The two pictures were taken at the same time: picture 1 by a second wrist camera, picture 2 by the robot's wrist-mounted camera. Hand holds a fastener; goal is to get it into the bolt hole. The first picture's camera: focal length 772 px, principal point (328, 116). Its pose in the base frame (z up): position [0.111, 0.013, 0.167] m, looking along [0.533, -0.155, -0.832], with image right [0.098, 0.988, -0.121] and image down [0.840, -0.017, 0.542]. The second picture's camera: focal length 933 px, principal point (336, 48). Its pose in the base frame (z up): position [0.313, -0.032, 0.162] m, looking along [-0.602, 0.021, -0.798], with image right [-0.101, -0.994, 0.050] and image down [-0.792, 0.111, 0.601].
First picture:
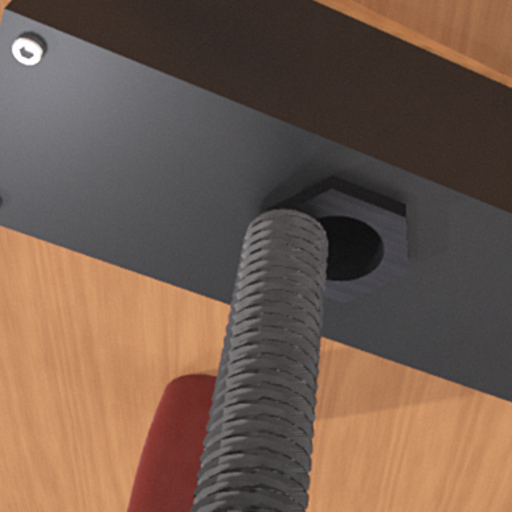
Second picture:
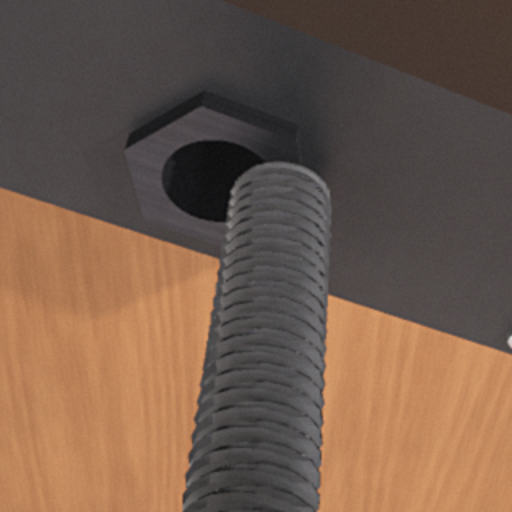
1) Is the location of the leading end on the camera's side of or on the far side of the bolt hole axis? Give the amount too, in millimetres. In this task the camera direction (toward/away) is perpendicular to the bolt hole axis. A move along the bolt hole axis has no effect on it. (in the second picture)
Far side, 1.2 mm
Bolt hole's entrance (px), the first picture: (338, 249)
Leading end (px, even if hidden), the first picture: (286, 238)
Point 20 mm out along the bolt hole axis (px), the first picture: (333, 333)
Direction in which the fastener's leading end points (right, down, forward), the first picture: [0.05, -0.57, 0.82]
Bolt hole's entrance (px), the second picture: (217, 182)
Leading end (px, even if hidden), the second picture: (281, 196)
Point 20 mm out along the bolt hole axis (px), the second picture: (199, 283)
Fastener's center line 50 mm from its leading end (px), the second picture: (250, 509)
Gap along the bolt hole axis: 0.2 mm
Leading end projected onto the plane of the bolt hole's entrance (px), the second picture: (281, 196)
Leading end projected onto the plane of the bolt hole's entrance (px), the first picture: (286, 237)
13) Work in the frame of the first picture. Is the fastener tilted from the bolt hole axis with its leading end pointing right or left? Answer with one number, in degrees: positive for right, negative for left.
0
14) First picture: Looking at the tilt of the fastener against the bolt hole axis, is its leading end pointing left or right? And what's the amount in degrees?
0°
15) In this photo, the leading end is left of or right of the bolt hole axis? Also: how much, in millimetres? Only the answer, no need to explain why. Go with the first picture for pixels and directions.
Left, 10.0 mm
